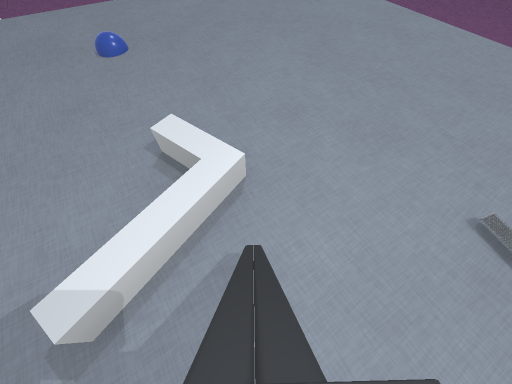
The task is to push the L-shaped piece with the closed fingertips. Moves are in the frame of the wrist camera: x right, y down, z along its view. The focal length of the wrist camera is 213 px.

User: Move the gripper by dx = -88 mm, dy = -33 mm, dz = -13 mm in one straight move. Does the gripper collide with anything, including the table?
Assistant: No

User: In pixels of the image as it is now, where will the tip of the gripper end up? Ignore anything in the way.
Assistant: [78, 188]

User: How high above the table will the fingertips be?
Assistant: 47 mm

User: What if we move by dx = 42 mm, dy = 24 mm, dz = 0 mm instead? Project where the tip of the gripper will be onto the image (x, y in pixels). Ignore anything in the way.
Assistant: [326, 289]

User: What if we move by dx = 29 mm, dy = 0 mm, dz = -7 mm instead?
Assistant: [306, 251]
